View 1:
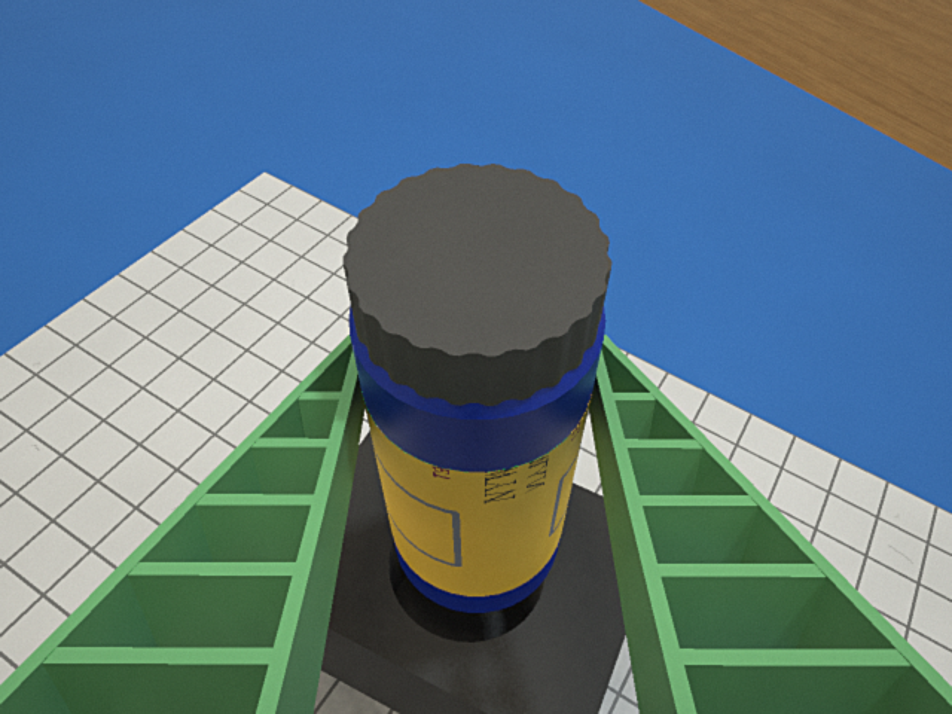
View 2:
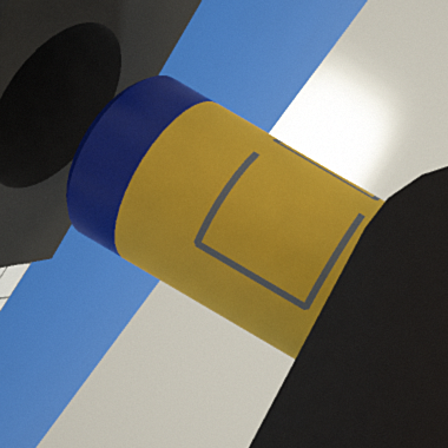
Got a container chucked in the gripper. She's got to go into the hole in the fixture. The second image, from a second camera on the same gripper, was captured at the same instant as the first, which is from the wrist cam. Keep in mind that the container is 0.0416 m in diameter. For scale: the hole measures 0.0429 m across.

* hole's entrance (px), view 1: (467, 563)
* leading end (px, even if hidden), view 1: (476, 534)
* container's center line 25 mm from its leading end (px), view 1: (476, 489)
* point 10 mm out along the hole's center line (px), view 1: (470, 546)
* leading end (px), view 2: (125, 154)
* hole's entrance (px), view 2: (60, 108)
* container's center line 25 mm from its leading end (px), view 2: (217, 208)
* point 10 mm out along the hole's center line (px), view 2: (99, 133)
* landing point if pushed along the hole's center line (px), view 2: (60, 112)
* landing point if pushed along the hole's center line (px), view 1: (471, 562)
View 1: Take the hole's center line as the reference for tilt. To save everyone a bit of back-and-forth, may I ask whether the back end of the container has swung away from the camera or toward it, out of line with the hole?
Toward
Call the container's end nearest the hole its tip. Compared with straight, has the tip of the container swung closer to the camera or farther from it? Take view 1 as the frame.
farther
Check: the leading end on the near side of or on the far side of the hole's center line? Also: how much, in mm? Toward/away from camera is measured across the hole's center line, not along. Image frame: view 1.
0.3 mm to the far side
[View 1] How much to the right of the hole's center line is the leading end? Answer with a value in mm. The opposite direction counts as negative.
1.0
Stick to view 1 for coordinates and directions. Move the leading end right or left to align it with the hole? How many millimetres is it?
1.0 mm left
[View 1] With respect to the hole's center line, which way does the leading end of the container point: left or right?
right
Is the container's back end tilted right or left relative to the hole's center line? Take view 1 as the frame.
left
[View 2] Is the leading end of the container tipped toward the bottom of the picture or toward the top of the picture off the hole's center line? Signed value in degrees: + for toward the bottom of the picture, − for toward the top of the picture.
2
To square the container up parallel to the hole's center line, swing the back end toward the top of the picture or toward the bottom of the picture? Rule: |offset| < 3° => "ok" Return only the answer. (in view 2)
ok
